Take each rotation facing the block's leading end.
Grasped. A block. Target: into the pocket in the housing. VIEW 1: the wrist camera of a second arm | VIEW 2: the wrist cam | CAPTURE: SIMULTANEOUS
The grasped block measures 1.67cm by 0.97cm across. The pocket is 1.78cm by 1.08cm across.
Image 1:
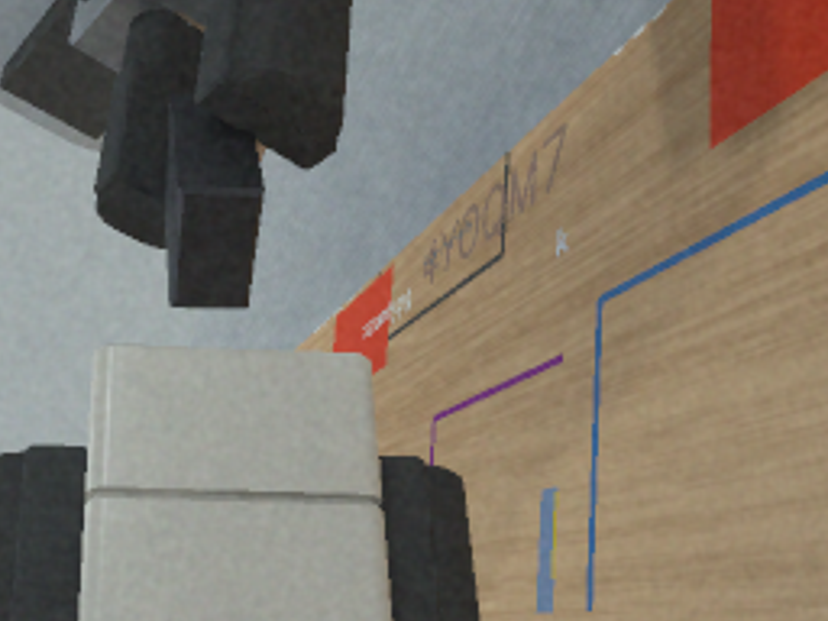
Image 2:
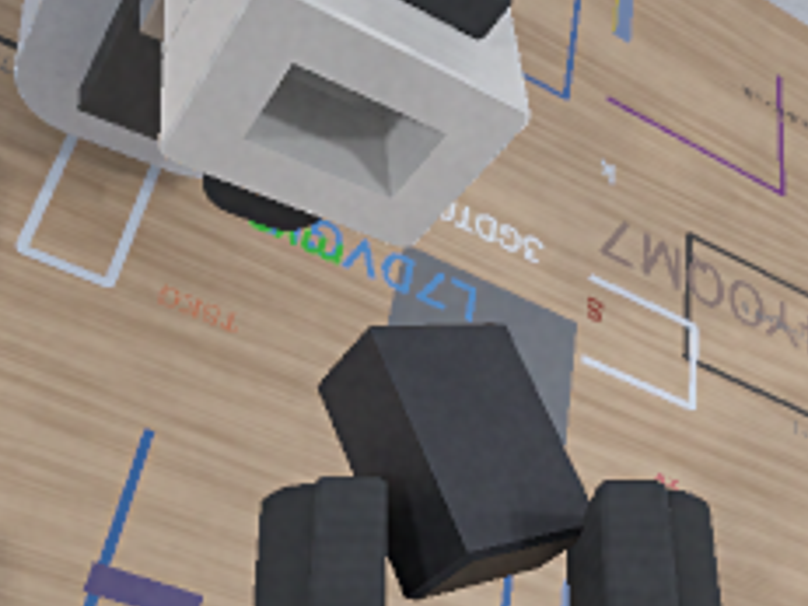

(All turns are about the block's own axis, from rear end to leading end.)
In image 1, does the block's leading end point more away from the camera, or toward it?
Toward
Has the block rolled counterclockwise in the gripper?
Yes
